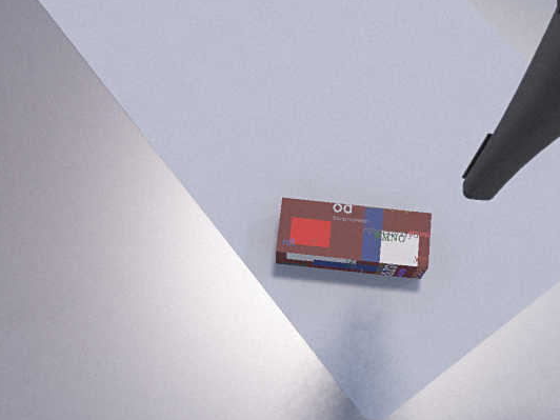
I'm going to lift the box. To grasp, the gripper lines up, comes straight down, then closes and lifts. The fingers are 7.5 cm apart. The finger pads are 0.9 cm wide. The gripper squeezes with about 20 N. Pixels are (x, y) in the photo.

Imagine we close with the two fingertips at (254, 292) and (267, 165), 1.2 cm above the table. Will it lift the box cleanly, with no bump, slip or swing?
No.
